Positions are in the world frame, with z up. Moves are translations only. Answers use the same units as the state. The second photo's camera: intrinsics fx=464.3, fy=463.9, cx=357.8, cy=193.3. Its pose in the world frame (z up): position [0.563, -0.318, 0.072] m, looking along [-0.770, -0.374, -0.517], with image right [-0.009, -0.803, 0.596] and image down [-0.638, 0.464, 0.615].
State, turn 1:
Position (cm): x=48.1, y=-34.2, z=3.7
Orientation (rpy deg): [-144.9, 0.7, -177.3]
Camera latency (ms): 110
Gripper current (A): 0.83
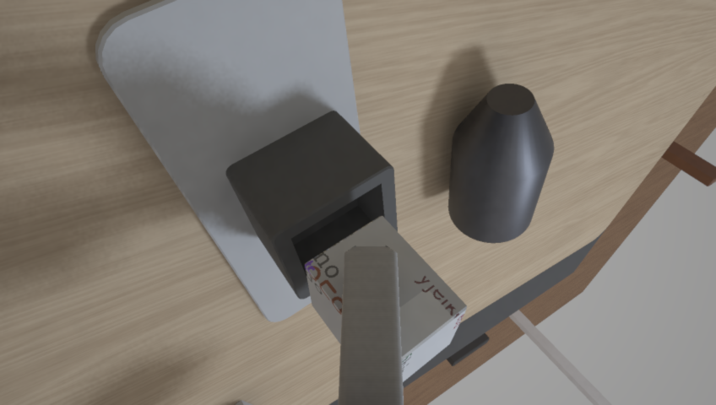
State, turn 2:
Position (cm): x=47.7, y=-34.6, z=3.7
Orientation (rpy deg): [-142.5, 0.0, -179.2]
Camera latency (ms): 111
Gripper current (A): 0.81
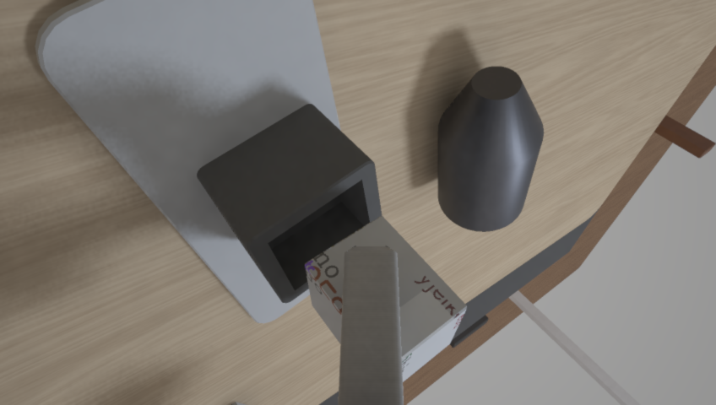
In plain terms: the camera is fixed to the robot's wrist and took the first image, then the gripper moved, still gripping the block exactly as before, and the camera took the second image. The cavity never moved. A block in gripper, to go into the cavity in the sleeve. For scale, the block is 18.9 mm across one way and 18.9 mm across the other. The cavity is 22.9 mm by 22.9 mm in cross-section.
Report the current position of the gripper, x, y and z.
x=47.7, y=-34.6, z=3.7
